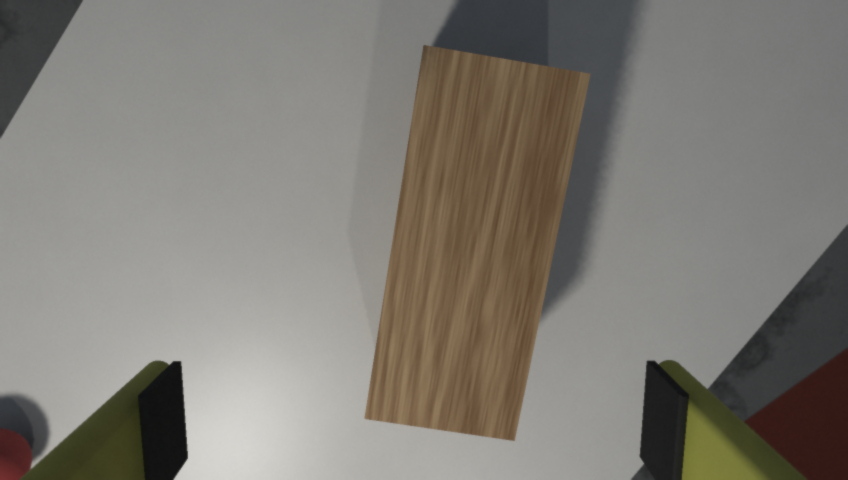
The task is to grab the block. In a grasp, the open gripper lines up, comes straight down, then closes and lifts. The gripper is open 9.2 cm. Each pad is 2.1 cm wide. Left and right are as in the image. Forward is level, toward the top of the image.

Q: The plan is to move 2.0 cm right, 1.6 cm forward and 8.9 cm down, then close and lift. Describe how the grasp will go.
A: It's held firmly, and lifts cleanly.

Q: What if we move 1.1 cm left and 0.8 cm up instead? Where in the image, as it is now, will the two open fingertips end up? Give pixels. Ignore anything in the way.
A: [112, 428] and [600, 427]

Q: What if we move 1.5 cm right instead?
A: [259, 409] and [714, 408]

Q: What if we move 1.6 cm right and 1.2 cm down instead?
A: [277, 385] and [695, 384]
